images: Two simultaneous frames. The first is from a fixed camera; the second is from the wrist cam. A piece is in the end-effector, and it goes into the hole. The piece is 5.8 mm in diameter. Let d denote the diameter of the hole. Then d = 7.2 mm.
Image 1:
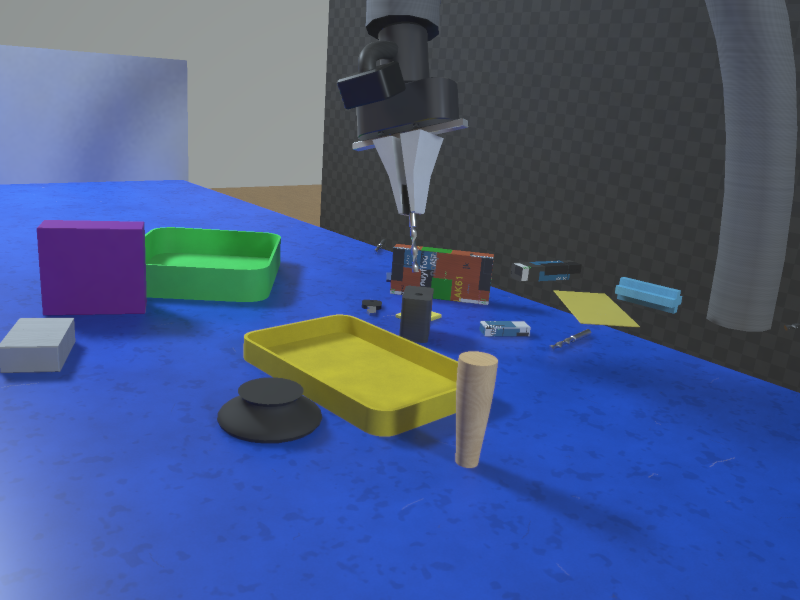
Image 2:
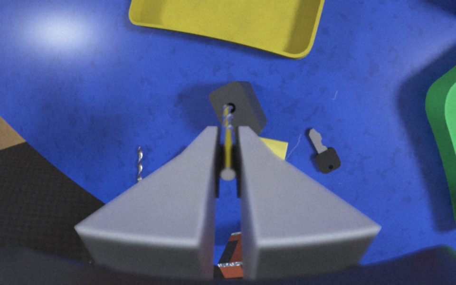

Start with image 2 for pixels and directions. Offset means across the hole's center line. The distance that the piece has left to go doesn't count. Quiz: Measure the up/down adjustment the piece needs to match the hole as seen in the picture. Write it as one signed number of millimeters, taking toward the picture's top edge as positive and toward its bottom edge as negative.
-1.1 mm
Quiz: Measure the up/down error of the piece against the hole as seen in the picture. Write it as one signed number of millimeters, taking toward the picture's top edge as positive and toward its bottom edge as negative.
+1.1 mm
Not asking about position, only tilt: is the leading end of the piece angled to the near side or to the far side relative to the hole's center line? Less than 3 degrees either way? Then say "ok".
far side
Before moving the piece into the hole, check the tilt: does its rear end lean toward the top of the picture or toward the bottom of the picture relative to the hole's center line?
down
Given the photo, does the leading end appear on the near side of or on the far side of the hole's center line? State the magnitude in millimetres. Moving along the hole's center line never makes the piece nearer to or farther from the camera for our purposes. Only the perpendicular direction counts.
near side, 4.4 mm
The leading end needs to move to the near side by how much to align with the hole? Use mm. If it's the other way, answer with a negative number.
-4.4
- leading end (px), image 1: (415, 272)
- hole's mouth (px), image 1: (418, 294)
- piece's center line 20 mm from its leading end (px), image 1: (414, 248)
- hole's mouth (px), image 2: (230, 108)
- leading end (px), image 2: (228, 107)
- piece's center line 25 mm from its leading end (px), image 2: (228, 123)
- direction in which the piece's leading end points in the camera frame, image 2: [0.00, -0.46, 0.89]
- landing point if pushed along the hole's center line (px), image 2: (235, 104)
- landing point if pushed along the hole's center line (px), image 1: (413, 294)
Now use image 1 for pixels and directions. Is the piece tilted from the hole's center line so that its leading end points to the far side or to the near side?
near side
